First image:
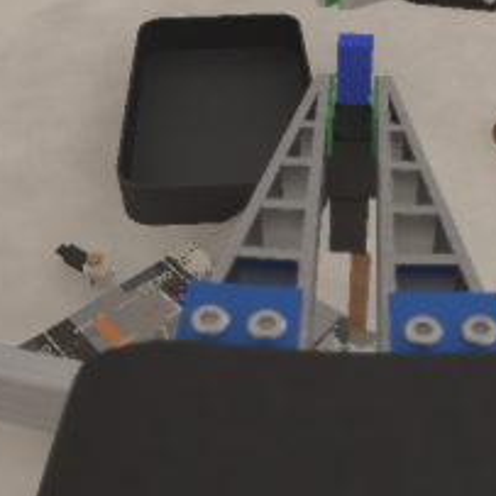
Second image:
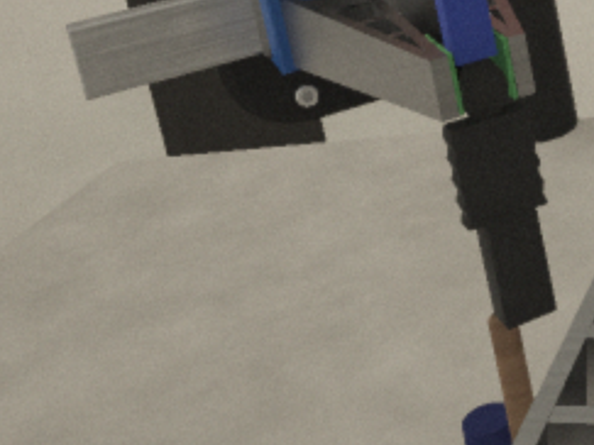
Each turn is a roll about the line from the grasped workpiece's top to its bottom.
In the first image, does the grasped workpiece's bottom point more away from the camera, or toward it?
Away
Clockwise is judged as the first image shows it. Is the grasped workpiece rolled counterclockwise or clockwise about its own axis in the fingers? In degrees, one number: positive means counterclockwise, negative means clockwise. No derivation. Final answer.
0
